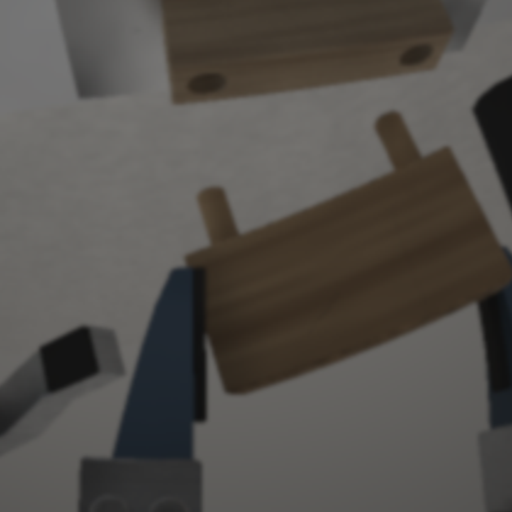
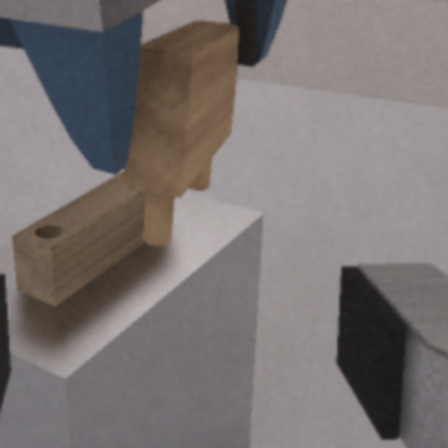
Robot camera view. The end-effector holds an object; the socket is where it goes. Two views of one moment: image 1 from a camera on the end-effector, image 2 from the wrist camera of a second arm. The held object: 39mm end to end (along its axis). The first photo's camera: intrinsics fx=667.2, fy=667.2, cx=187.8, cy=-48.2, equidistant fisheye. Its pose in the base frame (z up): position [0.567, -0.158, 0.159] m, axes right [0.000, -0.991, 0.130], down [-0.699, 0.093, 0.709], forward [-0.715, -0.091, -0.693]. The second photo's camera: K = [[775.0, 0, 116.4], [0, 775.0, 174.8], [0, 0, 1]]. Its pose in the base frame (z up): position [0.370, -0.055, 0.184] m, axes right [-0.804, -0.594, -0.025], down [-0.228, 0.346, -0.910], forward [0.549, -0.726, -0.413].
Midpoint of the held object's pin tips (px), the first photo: (298, 156)
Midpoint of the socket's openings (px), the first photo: (316, 70)
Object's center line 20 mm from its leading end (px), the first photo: (335, 248)
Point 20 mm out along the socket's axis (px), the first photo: (347, 176)
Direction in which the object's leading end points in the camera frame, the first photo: [-0.26, -0.69, 0.68]
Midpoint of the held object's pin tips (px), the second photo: (179, 212)
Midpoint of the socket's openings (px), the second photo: (98, 200)
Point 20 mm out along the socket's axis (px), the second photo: (95, 123)
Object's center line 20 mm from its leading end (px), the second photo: (186, 125)
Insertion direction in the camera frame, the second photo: [0.02, 0.91, 0.41]
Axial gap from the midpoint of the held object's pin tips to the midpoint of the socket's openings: 4.0 mm
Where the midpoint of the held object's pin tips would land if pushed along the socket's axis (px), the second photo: (179, 227)
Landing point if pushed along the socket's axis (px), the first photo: (293, 138)

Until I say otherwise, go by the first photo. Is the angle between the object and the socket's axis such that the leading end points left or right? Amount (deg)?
7.4° left

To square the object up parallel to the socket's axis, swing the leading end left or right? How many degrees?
7.4° right

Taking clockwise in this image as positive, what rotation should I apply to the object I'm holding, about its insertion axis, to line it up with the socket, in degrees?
+18.0°

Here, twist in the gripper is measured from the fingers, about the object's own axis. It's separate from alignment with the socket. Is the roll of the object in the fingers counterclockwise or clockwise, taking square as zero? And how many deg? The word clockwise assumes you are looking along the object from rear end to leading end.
18.1° counterclockwise

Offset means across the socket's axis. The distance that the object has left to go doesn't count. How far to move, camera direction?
22.5 mm toward the camera.

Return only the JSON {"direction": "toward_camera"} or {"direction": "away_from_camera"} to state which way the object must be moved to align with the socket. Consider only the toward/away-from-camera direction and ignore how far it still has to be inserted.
{"direction": "toward_camera"}

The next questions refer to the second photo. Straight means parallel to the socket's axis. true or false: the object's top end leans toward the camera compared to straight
false
